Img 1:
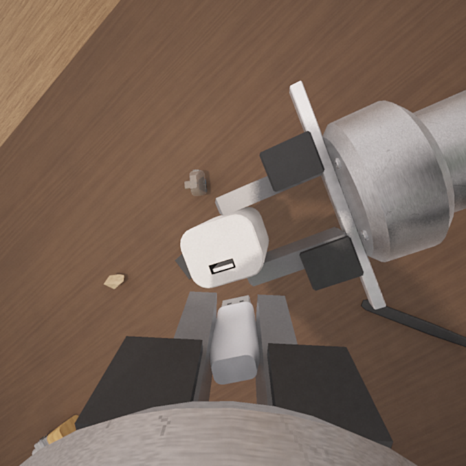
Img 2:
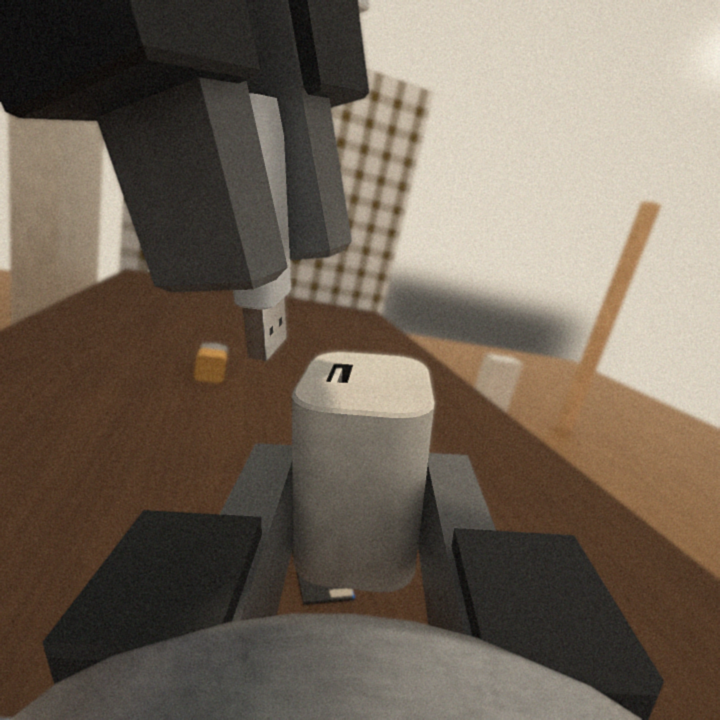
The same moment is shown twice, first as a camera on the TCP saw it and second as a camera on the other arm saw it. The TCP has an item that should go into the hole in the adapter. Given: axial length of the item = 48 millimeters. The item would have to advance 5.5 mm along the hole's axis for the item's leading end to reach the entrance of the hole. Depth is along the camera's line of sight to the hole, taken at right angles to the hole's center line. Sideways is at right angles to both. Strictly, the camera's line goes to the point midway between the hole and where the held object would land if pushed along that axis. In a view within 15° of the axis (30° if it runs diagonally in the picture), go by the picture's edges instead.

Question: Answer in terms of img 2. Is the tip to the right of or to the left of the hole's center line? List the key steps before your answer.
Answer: Tip at (268, 348), hole at (340, 372)
Gap along the axis ≈ 5.5 mm
Pushed straight in, it lands at (268, 371)
Its miss has a component of 71.6 px to the left
Scale that way ≈ 4.37 px/mm
Offset = 71.6 / 4.37 = 16.4 mm
So: Left
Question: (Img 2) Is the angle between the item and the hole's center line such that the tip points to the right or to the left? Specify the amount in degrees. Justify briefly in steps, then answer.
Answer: Tip at (268, 348)
10 mm back along its center line: (264, 306)
If it were straight, that would be at (267, 304)
The difference has a component of 1.5 px to the left
At about 4.73 px/mm, that's 1.5 / 4.73 = 0.3 mm
Its tail end leans asin(0.3 / 10) = 2° that way, so its tip points to the right
So: Right, 2°
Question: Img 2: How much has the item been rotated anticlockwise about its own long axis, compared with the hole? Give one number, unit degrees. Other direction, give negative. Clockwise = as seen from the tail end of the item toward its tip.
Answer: -7
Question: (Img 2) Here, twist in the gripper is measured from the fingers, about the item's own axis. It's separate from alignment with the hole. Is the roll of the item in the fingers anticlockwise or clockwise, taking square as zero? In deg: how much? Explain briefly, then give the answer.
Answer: Across its tip, its midline runs from (258, 346) to (277, 349)
Square in the fingers, that would run from (260, 345) to (276, 350)
So it's rolled about 15° anticlockwise
So: Anticlockwise, 15°
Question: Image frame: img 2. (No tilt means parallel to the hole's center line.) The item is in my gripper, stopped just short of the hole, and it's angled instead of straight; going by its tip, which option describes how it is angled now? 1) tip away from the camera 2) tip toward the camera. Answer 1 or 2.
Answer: 1
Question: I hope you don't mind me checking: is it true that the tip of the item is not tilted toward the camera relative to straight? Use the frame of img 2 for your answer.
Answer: Yes
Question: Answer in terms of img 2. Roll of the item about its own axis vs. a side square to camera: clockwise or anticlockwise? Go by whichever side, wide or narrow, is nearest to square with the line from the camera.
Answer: Clockwise
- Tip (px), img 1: (236, 302)
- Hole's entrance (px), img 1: (222, 266)
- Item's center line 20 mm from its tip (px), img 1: (236, 322)
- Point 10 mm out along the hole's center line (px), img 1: (216, 273)
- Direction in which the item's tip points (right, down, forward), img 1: [0.03, -0.12, 0.99]
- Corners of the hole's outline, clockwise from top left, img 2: (333, 363), (353, 364), (347, 383), (325, 381)
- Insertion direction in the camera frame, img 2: [-0.05, 0.94, 0.33]
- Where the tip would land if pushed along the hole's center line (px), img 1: (238, 297)
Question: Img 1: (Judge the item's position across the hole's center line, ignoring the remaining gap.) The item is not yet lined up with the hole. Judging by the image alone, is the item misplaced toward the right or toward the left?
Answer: Toward the right
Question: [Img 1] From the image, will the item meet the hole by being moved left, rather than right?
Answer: Yes
